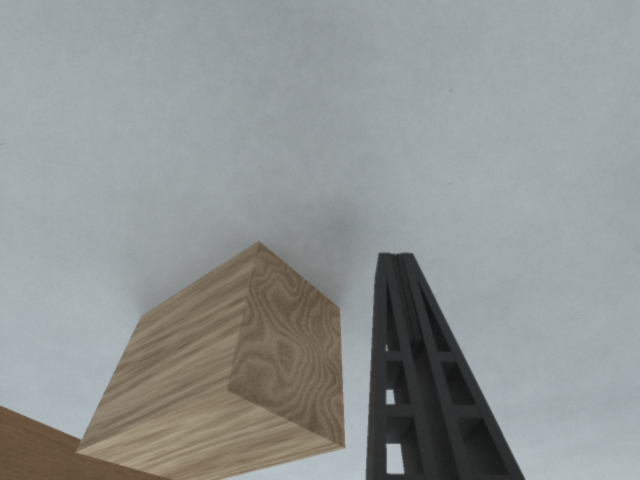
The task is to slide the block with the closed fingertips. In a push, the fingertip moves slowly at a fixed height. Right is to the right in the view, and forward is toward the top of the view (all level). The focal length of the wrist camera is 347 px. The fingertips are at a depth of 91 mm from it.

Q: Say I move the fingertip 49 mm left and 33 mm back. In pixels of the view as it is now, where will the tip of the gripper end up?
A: (229, 334)

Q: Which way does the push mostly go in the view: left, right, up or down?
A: left

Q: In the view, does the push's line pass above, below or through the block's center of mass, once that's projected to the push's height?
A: Above it

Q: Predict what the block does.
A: It slides, and turns counterclockwise by about 15° (seen from above).

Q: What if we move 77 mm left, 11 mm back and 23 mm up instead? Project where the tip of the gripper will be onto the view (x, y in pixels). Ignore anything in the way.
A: (74, 364)

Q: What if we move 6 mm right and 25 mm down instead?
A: (400, 209)
